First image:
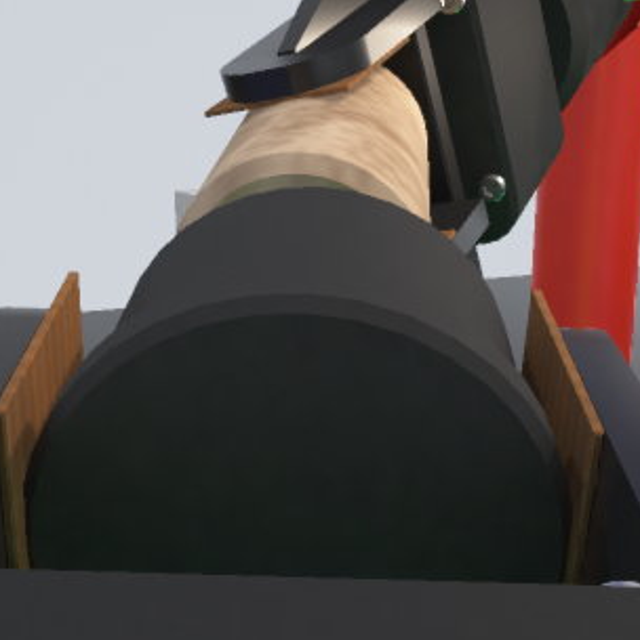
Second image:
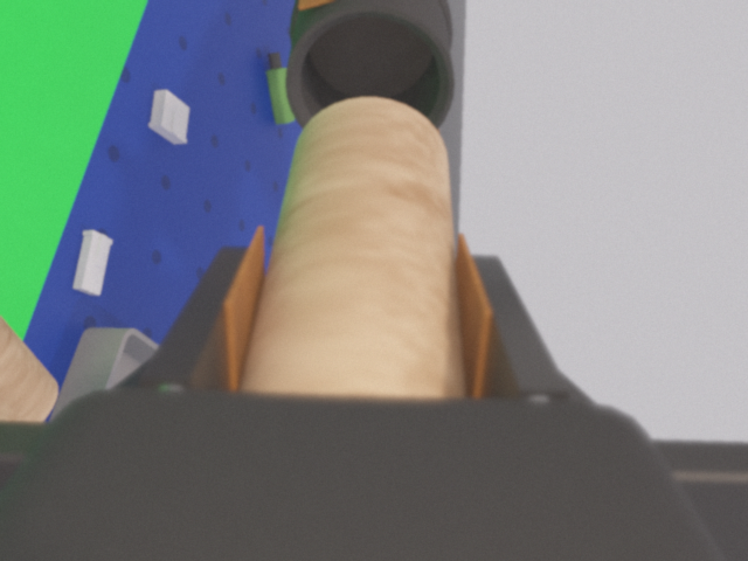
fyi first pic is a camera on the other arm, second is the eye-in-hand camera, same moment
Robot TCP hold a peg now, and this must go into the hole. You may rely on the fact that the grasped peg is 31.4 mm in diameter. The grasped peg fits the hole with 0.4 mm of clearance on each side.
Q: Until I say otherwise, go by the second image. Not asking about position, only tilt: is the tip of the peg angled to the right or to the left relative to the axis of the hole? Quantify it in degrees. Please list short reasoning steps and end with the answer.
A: Tip at (370, 162)
50 mm back along its center line: (357, 348)
If it were straight, that would be at (366, 355)
The difference has a component of 9.8 px to the left
At about 6.59 px/mm, that's 9.8 / 6.59 = 1.5 mm
Its tail end leans asin(1.5 / 50) = 2° that way, so its tip points to the right
Answer: right, 2°
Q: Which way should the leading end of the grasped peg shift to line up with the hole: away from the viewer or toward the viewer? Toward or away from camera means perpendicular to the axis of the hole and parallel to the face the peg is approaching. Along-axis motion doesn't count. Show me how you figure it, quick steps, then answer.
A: The second image: tip at (370, 162), hole at (369, 90)
The first image: tip at (298, 287), hole at (313, 376)
Let g be the gap along the axis, d the offset away from the second image's camera, and s the offset to the right in the second image
s ≈ 0.6 mm
In the second image it looks 14.3 mm out along the axis: 0.49 g + 0.87 d = 14.3
In the first image it looks 10.2 mm out along the axis: 0.43 g - 0.3 d + 0.85 s = 10.2
Solving: g = 24.4 mm, d = 2.7 mm
Answer: toward
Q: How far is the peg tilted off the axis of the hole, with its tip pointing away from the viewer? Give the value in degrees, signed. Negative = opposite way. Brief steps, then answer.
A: Tip at (370, 162)
50 mm back along its center line: (357, 348)
If it were straight, that would be at (366, 355)
The difference has a component of 6.6 px toward the viewer
At about 4.09 px/mm, that's 6.6 / 4.09 = 1.6 mm
Its tail end leans asin(1.6 / 50) = 2° that way, so its tip points away from the viewer
Answer: 2
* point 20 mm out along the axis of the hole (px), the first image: (320, 301)
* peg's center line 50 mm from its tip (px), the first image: (327, 177)
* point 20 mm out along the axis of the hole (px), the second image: (368, 139)
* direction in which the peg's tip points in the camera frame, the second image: [0.04, -0.69, 0.72]
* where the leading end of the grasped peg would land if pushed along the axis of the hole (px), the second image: (372, 100)
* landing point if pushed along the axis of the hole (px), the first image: (285, 377)
